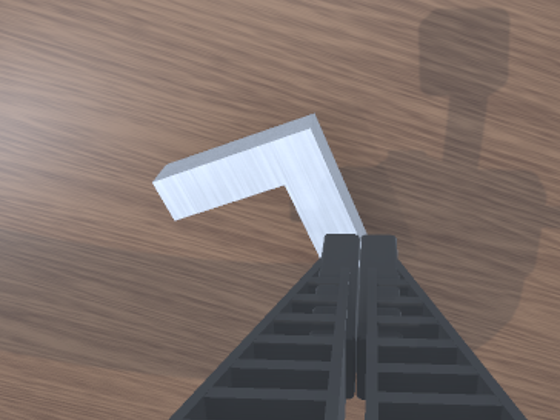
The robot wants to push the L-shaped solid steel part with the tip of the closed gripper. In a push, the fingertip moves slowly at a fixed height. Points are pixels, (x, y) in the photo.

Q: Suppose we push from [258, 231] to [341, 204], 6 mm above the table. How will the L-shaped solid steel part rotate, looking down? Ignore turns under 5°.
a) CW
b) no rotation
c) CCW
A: c
